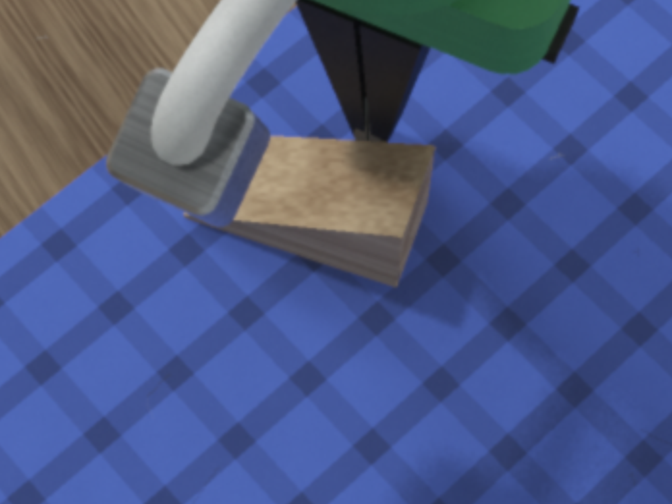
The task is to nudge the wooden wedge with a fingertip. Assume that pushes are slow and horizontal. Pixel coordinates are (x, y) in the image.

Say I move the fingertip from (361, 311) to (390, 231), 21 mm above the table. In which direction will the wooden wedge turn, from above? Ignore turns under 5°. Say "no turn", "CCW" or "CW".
CCW

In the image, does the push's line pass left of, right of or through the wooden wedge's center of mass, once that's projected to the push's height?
Right of it

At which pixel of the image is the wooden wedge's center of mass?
(336, 202)
